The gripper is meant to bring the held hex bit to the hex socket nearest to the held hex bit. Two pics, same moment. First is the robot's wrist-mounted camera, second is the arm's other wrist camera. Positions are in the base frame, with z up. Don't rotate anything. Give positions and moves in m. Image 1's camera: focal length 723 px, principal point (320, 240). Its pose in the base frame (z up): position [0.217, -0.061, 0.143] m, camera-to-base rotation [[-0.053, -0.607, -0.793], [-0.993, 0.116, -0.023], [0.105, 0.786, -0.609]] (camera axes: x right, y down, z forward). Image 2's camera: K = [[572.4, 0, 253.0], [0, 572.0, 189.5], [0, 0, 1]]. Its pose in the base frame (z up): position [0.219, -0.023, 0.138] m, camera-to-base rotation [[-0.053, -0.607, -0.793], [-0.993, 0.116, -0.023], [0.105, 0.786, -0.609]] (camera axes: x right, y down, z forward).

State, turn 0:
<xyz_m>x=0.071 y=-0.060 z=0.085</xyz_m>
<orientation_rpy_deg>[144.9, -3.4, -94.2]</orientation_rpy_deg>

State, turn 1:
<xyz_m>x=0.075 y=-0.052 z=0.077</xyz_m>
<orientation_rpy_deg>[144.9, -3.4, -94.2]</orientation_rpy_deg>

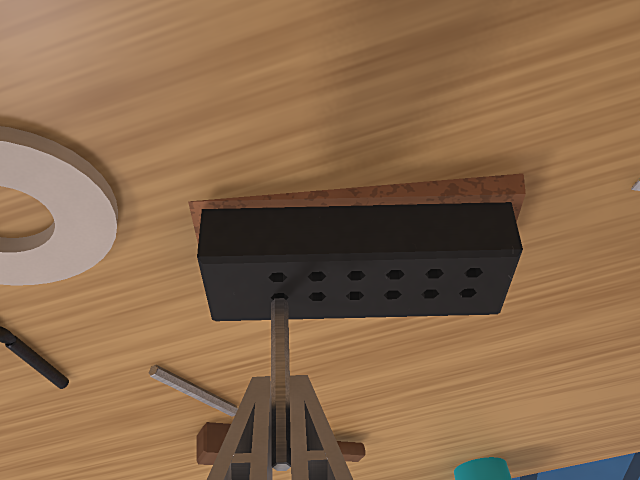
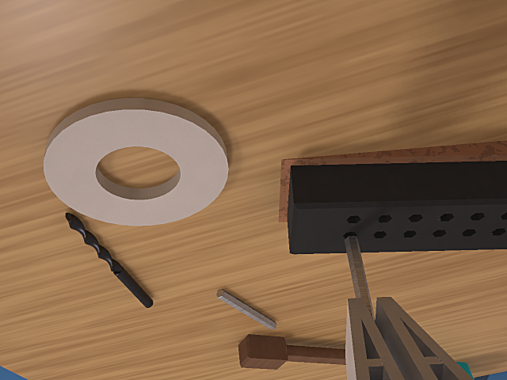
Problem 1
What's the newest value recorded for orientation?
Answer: [144.9, -3.4, -94.2]
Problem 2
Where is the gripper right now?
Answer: x=0.075 y=-0.052 z=0.077
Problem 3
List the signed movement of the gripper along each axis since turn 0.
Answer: x=0.004 y=0.008 z=-0.008
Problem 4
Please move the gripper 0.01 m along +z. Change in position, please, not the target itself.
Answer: x=0.000 y=0.000 z=0.010
